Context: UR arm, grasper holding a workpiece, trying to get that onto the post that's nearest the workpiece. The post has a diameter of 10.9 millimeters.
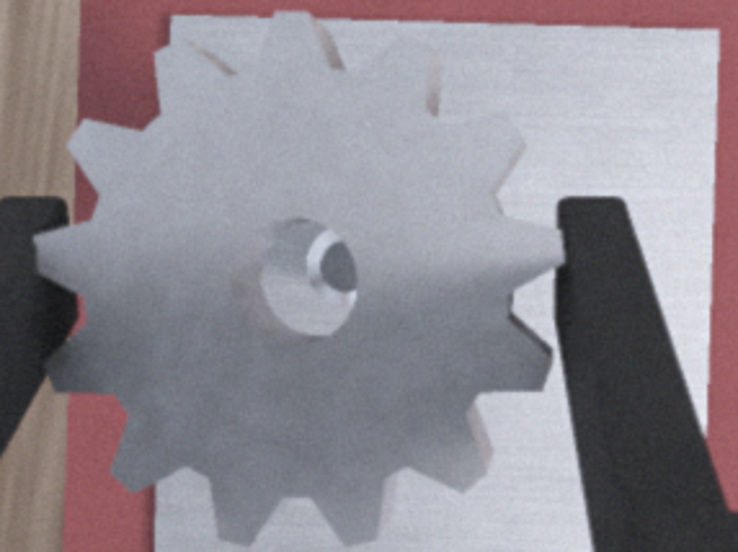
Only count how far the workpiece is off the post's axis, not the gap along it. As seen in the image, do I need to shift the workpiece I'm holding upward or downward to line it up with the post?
upward

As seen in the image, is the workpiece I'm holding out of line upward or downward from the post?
downward

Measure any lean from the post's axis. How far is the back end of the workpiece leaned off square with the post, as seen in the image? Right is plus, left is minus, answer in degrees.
-3°

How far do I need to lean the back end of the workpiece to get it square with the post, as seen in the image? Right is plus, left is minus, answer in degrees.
3°
